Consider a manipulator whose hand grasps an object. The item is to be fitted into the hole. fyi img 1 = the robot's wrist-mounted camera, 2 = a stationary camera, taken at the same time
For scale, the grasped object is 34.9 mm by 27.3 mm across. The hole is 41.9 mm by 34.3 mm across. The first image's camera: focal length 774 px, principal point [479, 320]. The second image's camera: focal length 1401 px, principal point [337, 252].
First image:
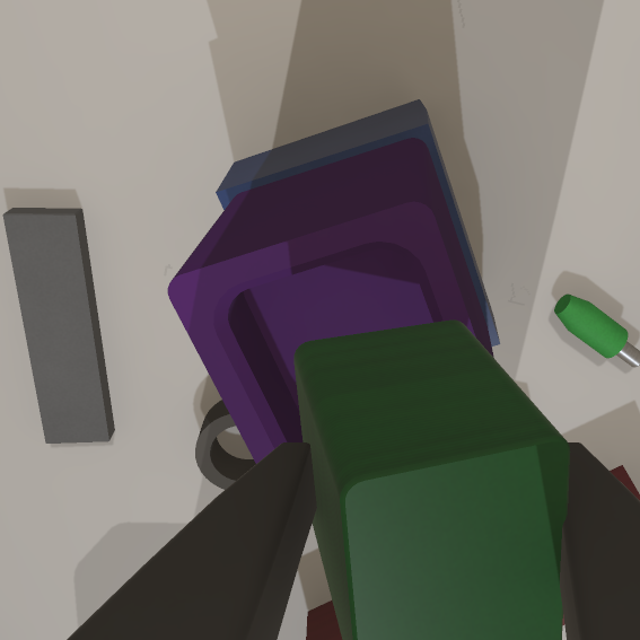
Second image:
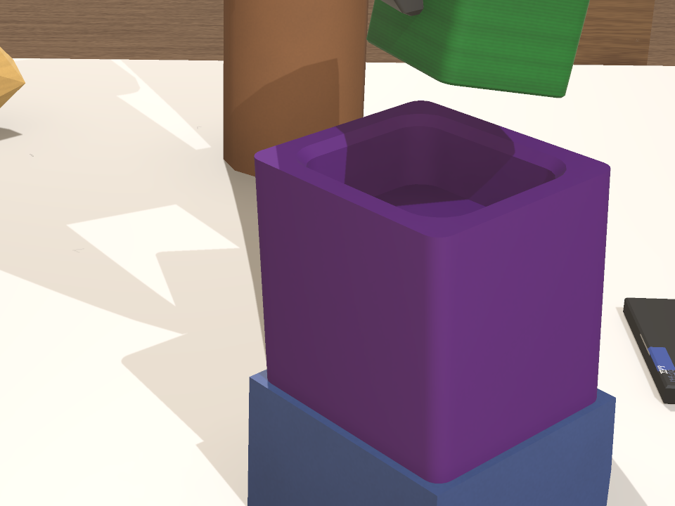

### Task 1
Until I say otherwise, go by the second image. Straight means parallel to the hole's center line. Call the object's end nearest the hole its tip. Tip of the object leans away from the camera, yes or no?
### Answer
No
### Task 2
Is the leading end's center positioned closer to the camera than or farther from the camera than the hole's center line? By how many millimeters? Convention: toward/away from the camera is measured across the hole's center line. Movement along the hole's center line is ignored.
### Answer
3.2 mm farther
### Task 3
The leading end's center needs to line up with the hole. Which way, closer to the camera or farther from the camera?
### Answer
closer
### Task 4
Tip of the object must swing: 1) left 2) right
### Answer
2
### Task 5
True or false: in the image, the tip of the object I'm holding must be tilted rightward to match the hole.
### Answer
True
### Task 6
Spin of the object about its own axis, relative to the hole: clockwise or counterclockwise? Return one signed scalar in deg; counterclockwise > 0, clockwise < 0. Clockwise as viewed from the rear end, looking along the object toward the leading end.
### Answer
-17
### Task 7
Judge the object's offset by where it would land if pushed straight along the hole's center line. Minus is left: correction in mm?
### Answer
-6.3 mm
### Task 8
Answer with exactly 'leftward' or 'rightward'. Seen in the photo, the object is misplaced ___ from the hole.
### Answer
rightward
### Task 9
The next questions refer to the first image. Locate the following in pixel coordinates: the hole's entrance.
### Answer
[351, 375]
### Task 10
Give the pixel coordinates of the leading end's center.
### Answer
[388, 427]
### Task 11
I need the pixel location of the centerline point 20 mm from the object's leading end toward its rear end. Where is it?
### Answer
[422, 497]
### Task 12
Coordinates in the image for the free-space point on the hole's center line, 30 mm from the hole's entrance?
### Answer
[337, 474]
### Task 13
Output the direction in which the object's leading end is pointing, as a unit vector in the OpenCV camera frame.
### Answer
[-0.34, -0.36, 0.87]
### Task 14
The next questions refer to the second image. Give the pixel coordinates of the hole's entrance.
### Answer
[428, 161]
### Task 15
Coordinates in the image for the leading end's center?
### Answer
[462, 68]
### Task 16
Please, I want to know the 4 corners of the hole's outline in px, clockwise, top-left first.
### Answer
[293, 155], [419, 113], [569, 167], [439, 218]
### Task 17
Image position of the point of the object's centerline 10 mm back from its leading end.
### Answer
[474, 17]
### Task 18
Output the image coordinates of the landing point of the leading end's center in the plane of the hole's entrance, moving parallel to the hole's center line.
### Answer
[461, 155]
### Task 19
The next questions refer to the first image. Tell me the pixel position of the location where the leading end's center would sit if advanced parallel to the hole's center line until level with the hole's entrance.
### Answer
[390, 374]
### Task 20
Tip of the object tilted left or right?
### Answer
Left
